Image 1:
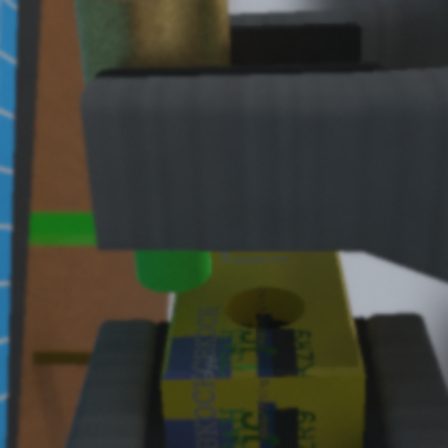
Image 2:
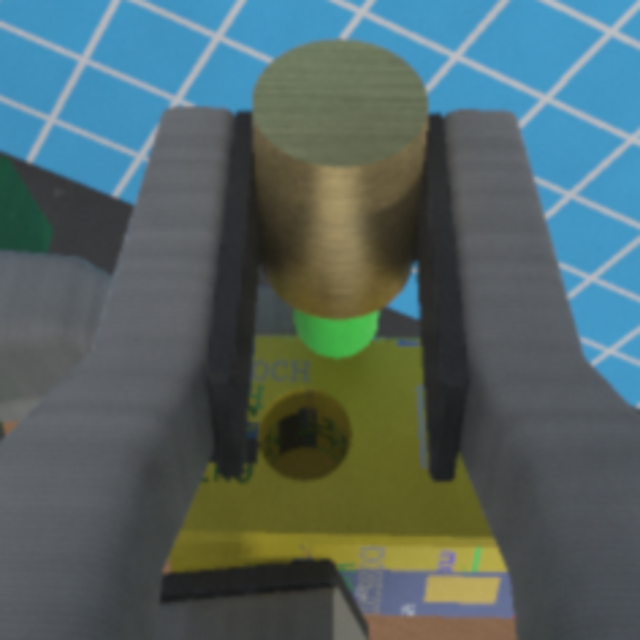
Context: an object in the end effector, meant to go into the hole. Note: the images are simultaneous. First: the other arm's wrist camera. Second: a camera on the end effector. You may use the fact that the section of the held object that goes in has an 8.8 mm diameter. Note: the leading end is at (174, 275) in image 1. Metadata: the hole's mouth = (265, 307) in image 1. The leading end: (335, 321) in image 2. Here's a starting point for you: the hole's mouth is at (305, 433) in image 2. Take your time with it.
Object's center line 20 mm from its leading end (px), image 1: (161, 111)
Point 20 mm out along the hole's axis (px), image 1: (261, 144)
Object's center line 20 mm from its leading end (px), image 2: (338, 197)
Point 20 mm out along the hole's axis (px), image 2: (303, 315)
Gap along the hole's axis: 2.9 mm
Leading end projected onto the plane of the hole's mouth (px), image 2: (335, 336)
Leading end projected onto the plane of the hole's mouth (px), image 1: (175, 296)

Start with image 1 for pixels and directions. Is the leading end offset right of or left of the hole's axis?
Left

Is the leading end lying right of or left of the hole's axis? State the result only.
Left

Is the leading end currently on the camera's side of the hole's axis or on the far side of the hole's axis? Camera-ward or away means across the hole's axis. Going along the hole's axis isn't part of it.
Far side

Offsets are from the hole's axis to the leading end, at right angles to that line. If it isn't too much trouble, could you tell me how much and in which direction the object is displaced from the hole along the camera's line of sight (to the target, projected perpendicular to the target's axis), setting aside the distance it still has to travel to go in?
3.6 mm away from the camera

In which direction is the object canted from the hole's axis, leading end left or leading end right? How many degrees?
0.3° right

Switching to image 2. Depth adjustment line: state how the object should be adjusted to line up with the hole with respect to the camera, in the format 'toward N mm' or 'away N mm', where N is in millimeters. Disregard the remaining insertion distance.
toward 10.5 mm

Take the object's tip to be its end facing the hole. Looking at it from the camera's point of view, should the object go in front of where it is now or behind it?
front
